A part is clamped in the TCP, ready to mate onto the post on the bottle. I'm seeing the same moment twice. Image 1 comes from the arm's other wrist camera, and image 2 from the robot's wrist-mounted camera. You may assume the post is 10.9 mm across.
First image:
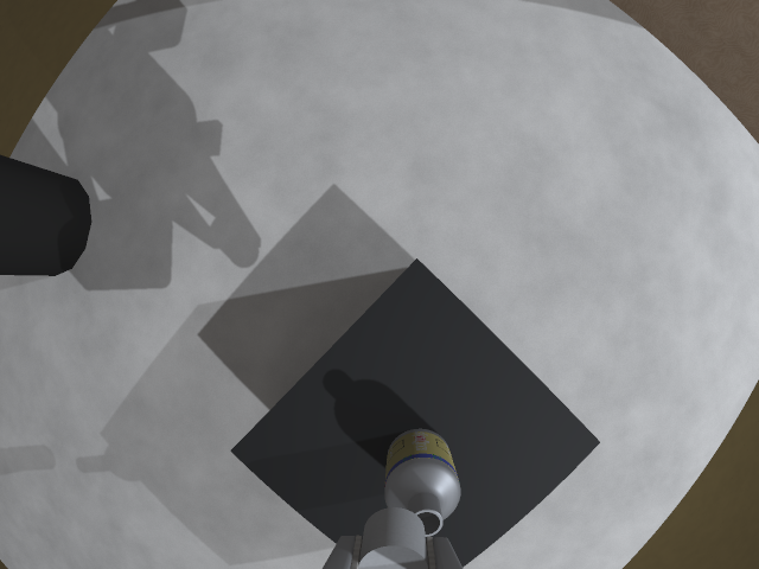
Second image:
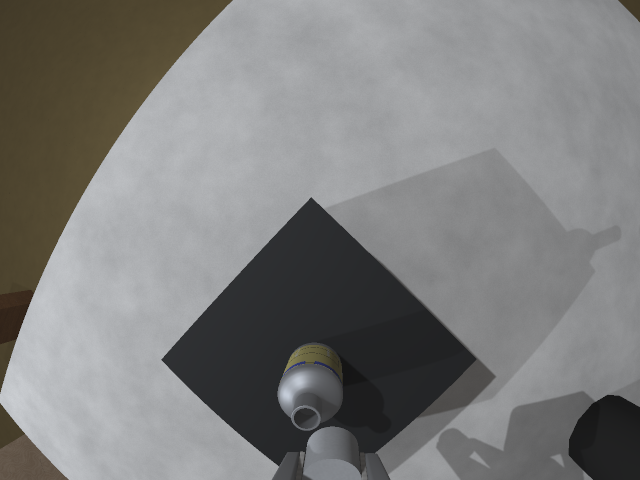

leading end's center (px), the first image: [394, 531]
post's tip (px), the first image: [425, 523]
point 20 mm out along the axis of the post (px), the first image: [429, 560]
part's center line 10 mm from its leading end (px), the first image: [393, 551]
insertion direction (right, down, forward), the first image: [0.04, 0.00, 1.00]
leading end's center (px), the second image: [332, 447]
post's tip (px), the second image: [306, 418]
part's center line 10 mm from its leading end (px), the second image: [332, 463]
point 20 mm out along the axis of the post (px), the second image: [300, 447]
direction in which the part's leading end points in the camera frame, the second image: [0.04, 0.00, 1.00]
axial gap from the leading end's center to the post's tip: 11.9 mm
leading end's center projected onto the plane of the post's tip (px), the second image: [332, 430]
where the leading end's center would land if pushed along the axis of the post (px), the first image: [394, 511]
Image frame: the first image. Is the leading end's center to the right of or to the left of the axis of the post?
left
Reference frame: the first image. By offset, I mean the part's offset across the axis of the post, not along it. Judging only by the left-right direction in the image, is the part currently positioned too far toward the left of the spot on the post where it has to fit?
Yes
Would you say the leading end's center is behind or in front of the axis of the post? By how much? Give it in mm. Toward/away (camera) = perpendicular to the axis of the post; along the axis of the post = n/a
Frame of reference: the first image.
5.4 mm in front
